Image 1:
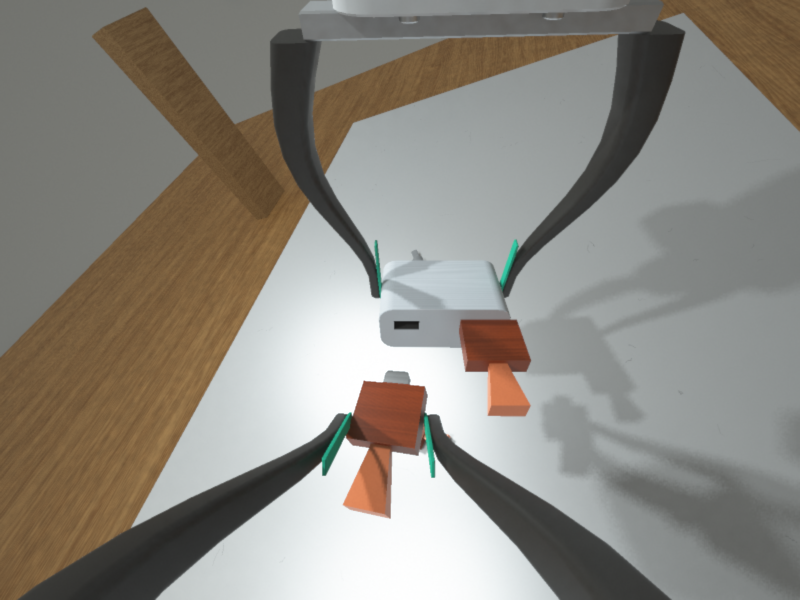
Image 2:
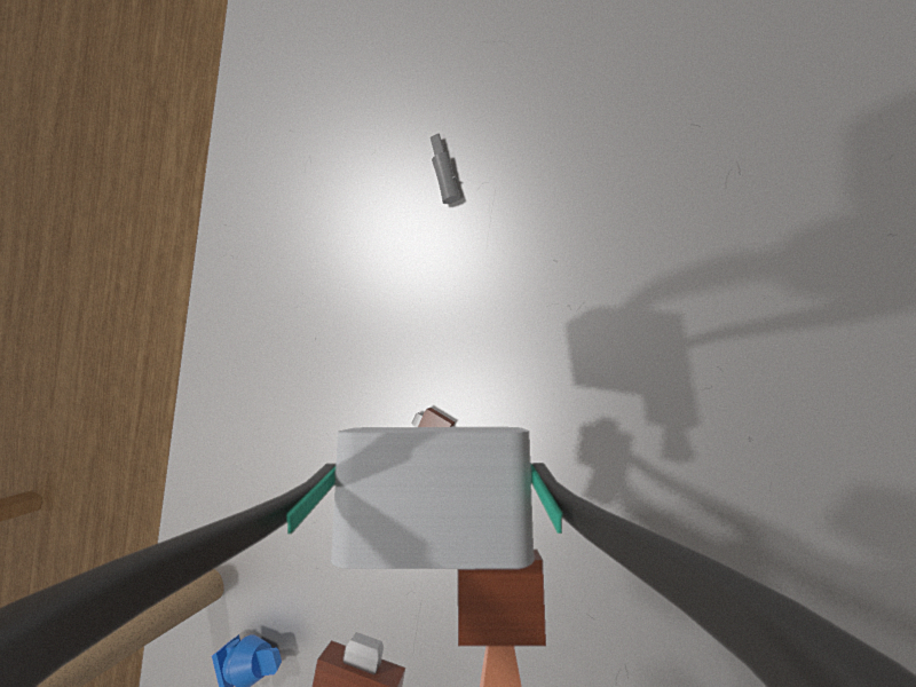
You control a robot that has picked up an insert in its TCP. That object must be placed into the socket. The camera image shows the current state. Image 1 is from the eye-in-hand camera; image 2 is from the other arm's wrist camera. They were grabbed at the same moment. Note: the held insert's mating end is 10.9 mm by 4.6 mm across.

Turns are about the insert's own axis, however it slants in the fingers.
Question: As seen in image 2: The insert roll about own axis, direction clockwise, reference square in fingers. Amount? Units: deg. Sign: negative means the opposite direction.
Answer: +11
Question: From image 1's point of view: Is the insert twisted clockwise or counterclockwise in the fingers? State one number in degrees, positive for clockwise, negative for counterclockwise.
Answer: -11
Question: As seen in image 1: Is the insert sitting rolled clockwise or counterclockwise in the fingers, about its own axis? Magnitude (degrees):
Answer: 11° counterclockwise
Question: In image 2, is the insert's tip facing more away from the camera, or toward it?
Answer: Toward
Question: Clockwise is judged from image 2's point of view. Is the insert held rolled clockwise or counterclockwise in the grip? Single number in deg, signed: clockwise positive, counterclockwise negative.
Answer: +11
